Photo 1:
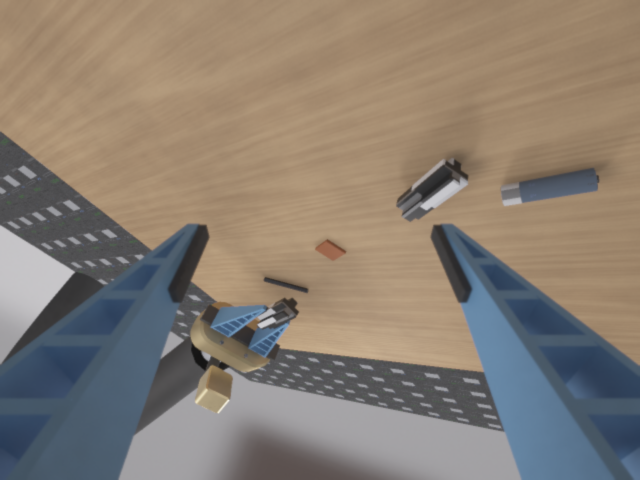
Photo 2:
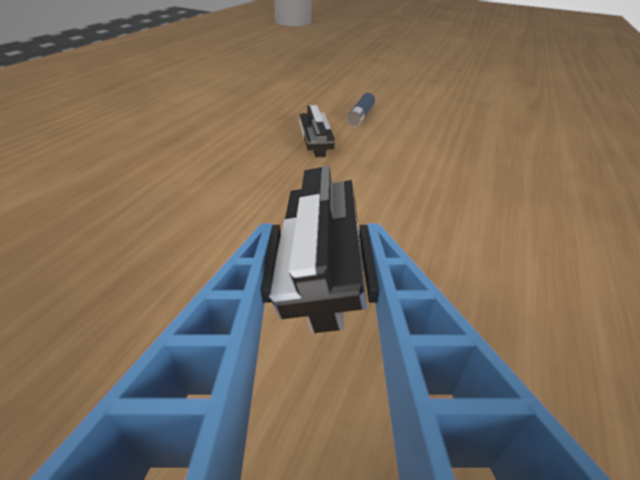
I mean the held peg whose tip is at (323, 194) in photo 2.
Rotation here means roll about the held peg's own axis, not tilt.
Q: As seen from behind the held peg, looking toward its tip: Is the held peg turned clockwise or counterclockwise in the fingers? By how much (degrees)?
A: Counterclockwise, 12 deg
